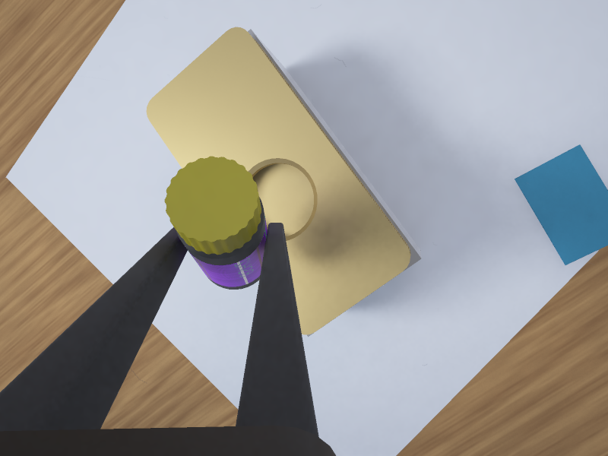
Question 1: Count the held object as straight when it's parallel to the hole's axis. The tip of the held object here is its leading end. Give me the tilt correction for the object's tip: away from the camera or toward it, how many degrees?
Toward the camera, 16°

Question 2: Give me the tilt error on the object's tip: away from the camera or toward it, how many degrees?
Away from the camera, 16°

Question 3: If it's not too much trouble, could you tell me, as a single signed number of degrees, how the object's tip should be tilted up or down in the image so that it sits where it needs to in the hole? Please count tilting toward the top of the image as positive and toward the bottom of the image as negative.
+20°

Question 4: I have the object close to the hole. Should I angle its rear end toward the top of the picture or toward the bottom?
Bottom

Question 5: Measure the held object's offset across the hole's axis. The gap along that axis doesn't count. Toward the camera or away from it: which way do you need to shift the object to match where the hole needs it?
Toward

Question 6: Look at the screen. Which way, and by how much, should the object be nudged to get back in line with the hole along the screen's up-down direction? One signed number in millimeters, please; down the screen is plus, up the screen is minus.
-23.0 mm

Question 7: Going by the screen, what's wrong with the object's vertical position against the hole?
It's low
